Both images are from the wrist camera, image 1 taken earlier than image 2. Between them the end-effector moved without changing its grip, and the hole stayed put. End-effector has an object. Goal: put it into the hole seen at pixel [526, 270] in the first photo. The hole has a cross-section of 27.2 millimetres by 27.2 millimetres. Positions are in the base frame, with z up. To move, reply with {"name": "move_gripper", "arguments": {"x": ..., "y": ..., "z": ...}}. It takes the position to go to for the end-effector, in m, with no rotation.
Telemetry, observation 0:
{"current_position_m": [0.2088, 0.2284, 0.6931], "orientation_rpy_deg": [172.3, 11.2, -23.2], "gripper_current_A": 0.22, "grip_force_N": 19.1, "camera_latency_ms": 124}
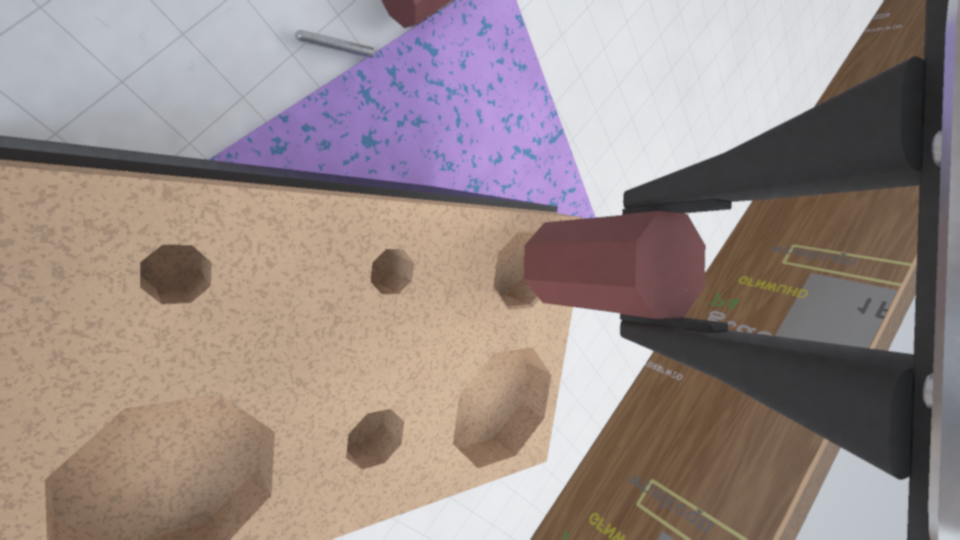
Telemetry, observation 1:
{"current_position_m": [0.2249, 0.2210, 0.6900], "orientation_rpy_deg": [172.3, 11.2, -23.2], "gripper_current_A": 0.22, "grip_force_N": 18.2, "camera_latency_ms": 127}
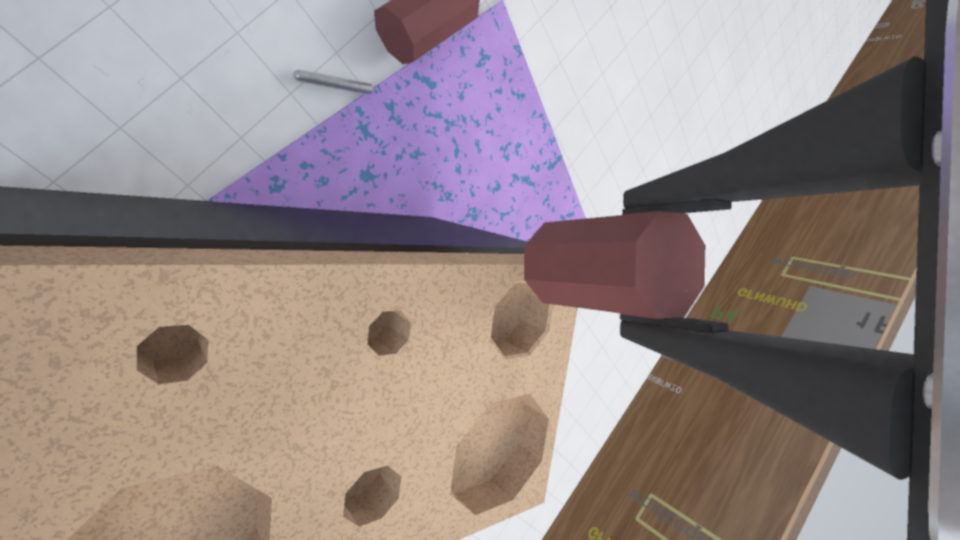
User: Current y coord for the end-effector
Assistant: 0.2210 m

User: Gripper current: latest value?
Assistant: 0.22 A
